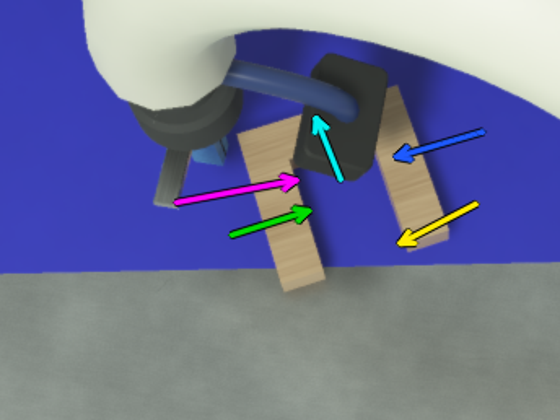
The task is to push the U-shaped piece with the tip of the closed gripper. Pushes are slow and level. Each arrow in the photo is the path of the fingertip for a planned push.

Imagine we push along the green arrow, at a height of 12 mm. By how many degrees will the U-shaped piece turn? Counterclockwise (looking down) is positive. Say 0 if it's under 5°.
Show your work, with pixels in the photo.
The push goes from [231, 235] to [308, 210].
In the photo, it goes mostly right.
The center of mass is at [338, 175].
The push's line passes below the center of mass.
Pushing right, below the center of mass, turns it counterclockwise.
Answer: 11
